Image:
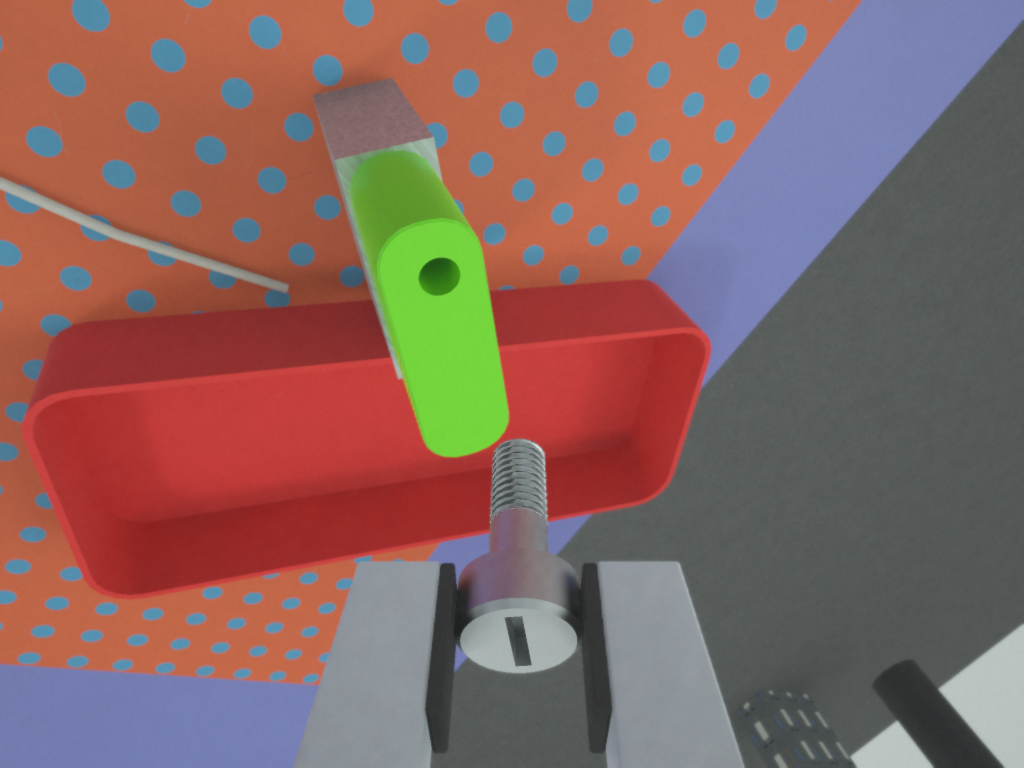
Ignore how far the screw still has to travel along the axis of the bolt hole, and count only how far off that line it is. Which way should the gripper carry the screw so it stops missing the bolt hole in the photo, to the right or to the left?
It should carry it to the right.
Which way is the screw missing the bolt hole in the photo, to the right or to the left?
It's missing it to the left.
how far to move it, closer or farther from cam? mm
farther, 0.7 mm
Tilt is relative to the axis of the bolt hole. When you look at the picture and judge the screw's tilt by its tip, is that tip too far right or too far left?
The tip is too far right.
